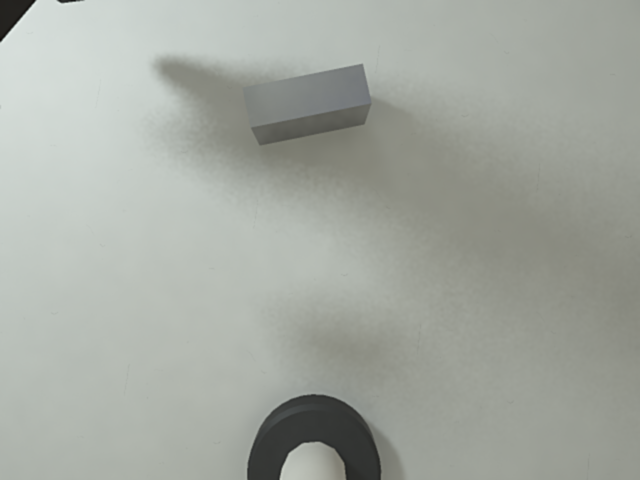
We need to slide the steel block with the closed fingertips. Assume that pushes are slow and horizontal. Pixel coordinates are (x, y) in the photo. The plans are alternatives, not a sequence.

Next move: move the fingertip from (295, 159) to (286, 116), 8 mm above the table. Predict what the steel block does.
It slides, and turns clockwise by about 25° (seen from above).

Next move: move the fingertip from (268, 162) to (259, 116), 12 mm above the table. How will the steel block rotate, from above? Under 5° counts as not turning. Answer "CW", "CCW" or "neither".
CW

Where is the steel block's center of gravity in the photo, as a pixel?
(307, 107)

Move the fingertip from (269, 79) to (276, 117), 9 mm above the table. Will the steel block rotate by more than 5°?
Yes

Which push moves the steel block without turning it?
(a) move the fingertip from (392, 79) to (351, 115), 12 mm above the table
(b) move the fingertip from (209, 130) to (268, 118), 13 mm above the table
(b)

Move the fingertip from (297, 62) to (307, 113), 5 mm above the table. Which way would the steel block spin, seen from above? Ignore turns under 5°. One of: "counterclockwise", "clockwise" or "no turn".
no turn

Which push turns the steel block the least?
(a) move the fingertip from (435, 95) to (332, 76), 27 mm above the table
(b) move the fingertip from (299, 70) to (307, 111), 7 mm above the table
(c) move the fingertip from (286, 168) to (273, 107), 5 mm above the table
(b)

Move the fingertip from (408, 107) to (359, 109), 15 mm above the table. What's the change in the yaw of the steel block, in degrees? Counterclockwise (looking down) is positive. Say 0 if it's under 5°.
0

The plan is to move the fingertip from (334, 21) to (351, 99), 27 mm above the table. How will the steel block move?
It slides, and turns clockwise by about 25° (seen from above).

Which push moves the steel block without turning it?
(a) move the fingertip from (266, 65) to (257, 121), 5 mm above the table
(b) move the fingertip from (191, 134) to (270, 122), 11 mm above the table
(b)
